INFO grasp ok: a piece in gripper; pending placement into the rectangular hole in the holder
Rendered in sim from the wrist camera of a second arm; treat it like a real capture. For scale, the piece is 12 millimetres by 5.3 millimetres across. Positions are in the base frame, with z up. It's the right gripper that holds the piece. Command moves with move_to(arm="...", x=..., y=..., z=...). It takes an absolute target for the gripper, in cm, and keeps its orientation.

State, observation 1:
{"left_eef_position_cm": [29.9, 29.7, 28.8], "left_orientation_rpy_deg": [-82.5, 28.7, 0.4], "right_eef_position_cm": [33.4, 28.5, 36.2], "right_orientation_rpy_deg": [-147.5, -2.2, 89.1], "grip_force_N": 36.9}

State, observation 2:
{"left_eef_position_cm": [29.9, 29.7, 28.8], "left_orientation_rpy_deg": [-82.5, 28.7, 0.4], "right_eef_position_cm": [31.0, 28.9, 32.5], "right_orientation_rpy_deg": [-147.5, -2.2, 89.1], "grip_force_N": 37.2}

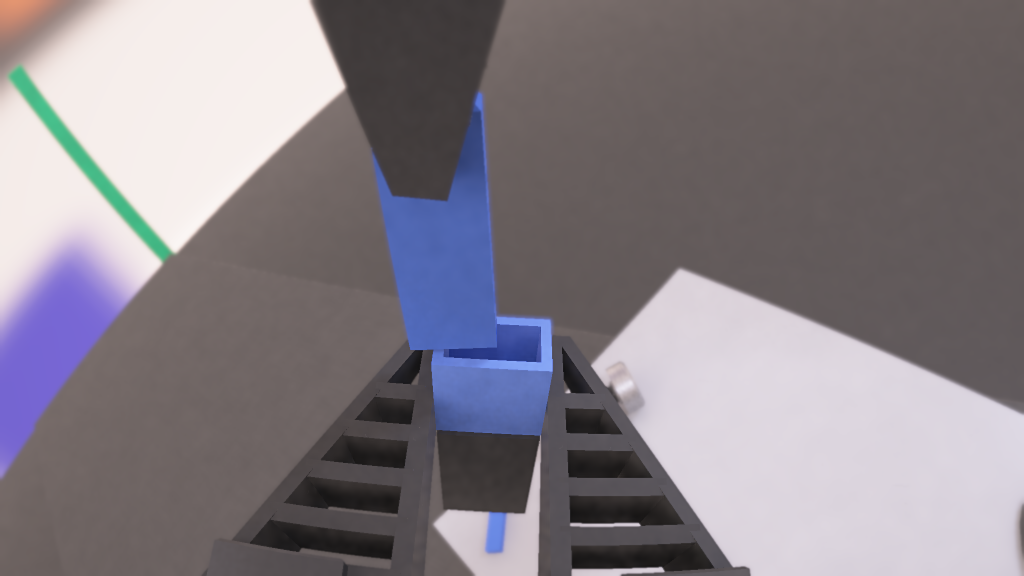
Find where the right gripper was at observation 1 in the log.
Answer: [33.4, 28.5, 36.2]
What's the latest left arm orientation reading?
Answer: [-82.5, 28.7, 0.4]
